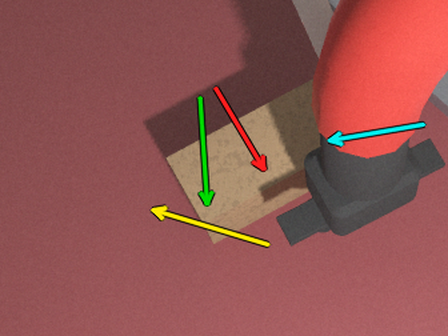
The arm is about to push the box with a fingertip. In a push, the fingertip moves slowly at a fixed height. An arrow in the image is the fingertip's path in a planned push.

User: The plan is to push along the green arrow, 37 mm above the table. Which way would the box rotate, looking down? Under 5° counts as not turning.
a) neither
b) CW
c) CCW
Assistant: c
